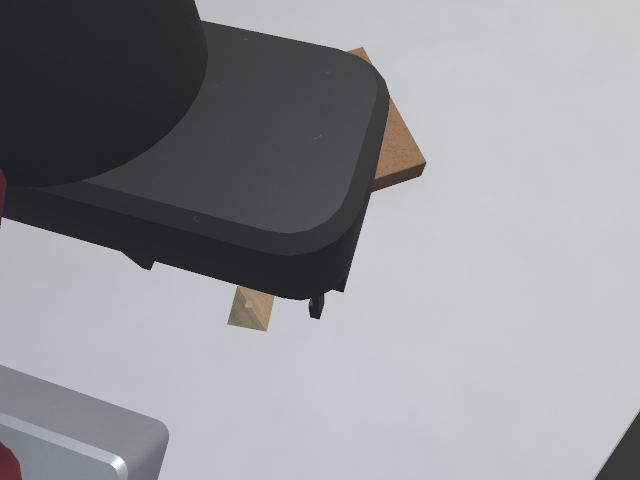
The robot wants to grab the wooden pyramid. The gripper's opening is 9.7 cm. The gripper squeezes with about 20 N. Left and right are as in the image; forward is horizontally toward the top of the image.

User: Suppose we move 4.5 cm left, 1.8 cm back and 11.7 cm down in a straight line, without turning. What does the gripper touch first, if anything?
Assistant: The table
